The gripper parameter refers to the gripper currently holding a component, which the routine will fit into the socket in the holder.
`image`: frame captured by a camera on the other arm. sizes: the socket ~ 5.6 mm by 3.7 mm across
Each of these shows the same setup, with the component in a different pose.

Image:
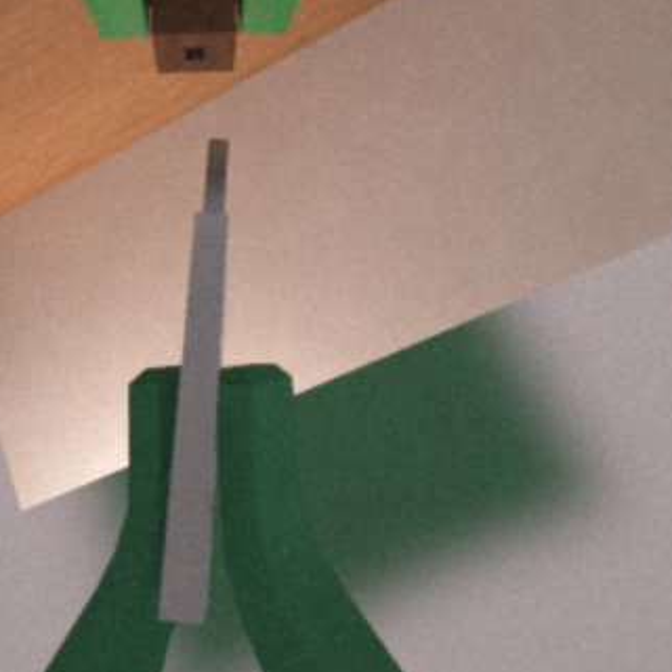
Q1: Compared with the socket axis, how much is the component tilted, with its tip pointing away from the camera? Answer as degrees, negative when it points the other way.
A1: 5
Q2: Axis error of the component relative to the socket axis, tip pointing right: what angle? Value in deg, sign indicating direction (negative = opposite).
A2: 6
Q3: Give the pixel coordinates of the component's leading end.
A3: (219, 144)
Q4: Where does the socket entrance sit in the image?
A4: (195, 53)

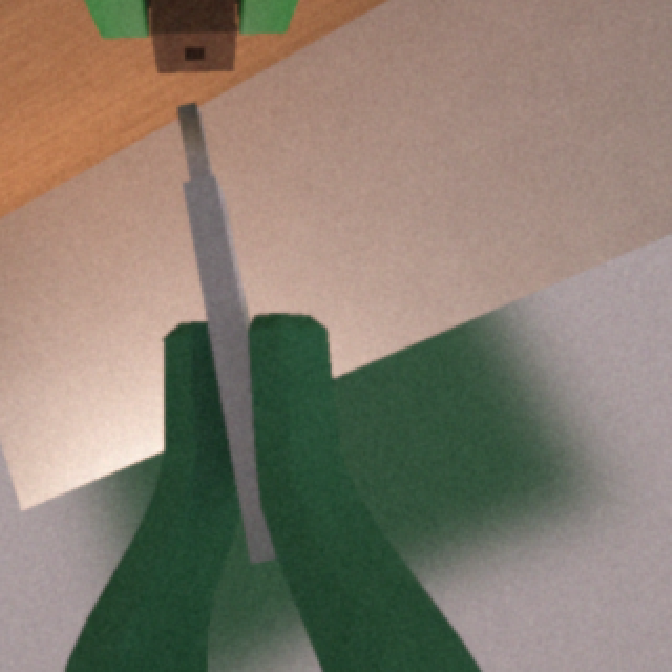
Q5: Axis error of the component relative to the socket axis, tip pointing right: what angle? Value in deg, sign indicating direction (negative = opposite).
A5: -9
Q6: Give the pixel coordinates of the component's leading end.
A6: (188, 109)
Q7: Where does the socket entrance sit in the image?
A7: (195, 53)

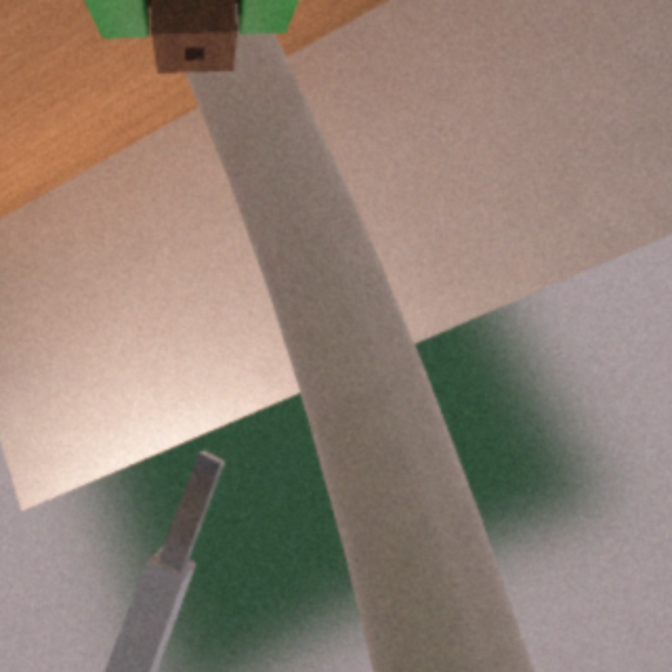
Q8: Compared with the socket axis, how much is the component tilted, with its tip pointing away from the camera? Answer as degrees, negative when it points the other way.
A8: -1
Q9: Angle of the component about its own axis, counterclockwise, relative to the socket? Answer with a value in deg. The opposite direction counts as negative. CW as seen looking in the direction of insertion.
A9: 8
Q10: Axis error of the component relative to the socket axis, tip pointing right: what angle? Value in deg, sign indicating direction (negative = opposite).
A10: 25
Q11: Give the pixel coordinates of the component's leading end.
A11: (212, 456)
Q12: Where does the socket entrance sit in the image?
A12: (195, 53)

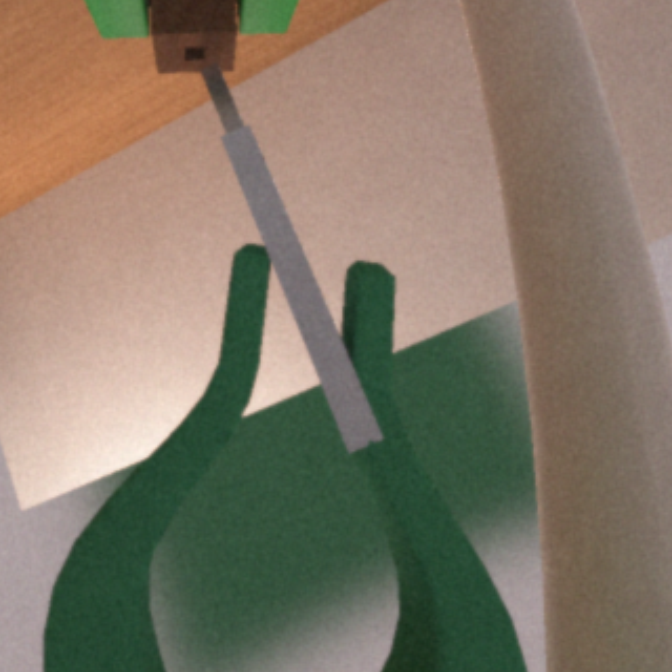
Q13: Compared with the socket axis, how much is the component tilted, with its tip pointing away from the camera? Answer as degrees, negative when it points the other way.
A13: -1
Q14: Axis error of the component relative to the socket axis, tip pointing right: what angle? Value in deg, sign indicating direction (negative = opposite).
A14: -19
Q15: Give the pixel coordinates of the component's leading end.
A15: (210, 70)
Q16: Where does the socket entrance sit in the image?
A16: (195, 53)

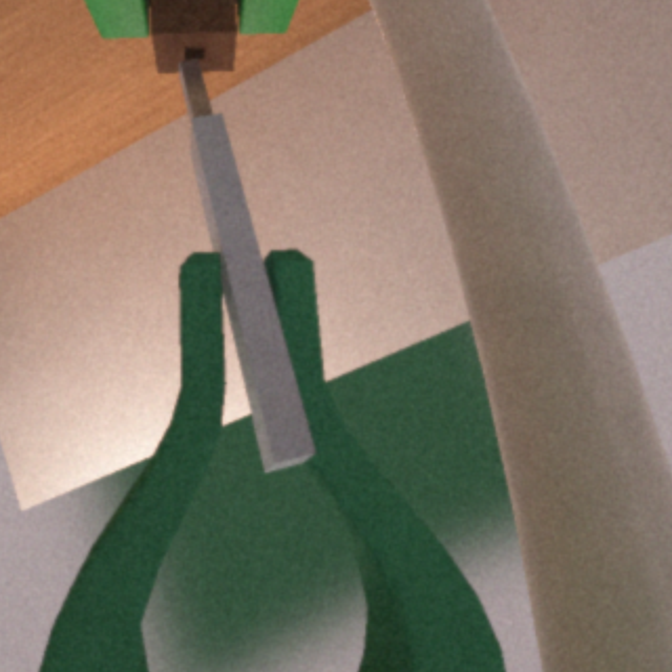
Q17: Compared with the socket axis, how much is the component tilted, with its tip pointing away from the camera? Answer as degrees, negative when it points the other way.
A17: 10
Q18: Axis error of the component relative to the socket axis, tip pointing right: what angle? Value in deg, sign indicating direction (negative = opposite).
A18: -11
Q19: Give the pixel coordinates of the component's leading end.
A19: (188, 67)
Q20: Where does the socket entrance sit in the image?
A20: (195, 53)

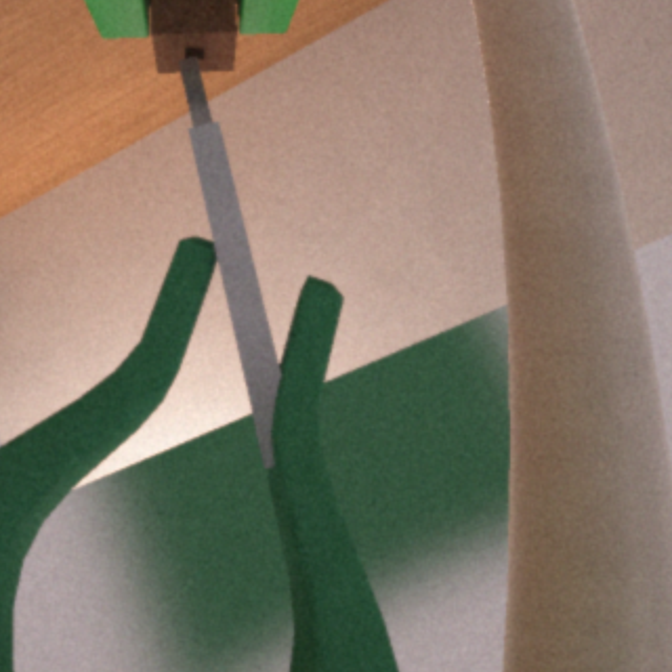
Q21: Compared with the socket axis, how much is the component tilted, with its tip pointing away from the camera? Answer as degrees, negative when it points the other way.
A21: -1
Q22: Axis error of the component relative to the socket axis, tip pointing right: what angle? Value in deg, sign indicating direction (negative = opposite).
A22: -11
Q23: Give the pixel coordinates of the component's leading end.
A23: (188, 63)
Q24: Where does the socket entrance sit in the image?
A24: (195, 53)

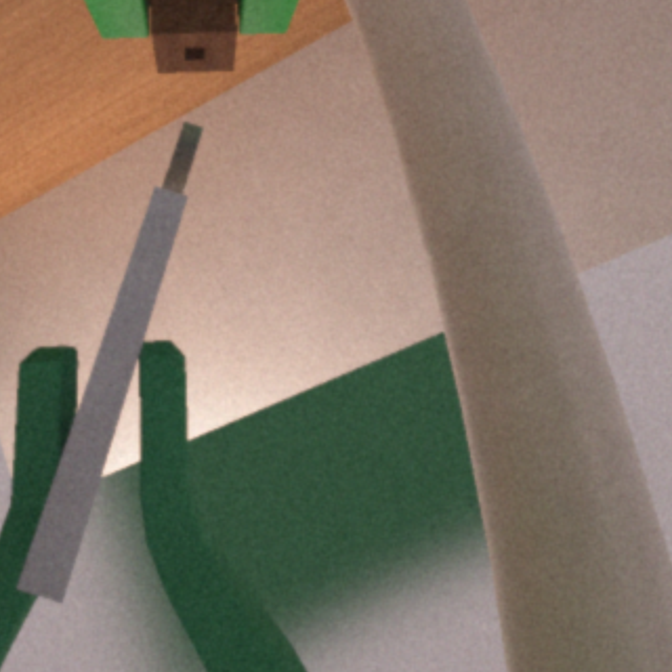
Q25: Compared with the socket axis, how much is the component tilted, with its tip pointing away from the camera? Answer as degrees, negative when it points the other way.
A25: 11
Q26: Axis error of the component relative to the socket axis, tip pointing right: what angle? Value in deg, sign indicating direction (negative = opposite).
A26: 17
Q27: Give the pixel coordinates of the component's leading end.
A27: (192, 131)
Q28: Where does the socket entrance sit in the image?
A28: (195, 53)
